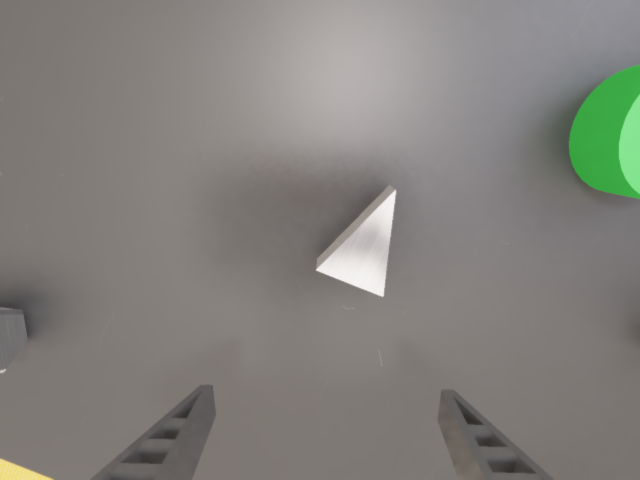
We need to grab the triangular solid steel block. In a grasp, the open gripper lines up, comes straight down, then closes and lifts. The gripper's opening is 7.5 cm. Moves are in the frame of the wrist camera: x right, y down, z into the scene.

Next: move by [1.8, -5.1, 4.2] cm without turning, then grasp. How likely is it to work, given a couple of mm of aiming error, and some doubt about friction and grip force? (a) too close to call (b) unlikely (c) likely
c
